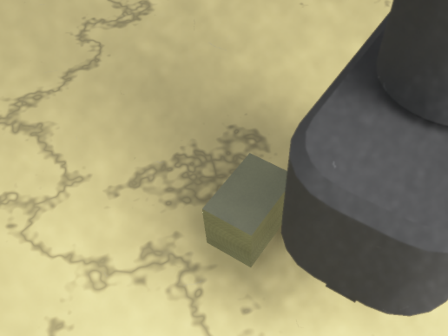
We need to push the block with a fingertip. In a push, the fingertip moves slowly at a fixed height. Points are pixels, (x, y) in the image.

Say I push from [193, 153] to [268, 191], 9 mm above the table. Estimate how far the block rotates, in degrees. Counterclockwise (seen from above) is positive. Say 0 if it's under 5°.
-37
